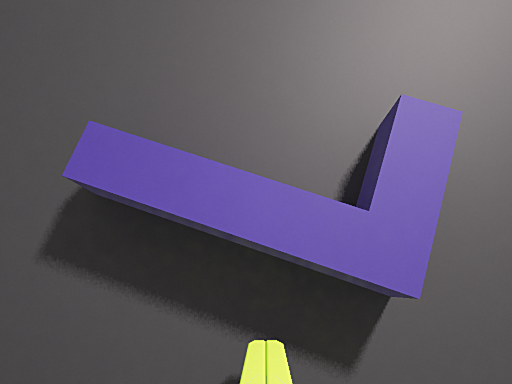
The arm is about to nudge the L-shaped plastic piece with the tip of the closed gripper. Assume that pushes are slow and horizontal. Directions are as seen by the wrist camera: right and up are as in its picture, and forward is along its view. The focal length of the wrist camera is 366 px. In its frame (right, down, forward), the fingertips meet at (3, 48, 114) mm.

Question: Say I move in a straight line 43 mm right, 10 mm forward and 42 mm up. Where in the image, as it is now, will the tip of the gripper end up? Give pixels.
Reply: (393, 211)

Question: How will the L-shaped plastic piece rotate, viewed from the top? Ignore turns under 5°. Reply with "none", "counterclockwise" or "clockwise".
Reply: counterclockwise
